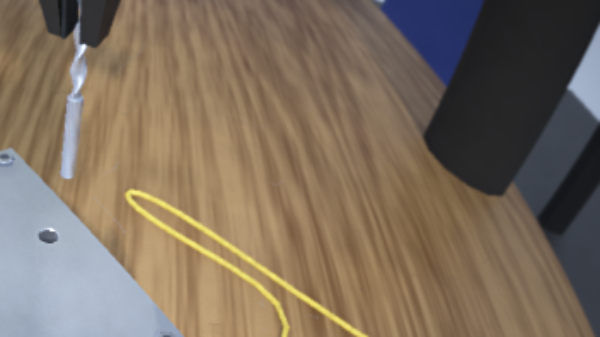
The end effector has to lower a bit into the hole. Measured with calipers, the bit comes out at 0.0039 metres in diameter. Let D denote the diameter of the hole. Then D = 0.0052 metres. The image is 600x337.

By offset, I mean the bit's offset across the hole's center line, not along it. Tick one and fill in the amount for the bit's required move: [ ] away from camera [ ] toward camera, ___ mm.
Toward camera, 8.6 mm
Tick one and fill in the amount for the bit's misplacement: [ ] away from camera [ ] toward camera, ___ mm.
Away from camera, 8.6 mm
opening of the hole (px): (48, 235)
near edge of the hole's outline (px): (48, 242)
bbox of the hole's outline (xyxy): [39, 229, 58, 242]
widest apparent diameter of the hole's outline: 19 px
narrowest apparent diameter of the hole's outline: 13 px
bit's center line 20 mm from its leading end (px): (74, 112)
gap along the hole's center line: 14.8 mm
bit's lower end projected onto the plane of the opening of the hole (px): (62, 216)
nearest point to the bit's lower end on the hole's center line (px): (53, 193)
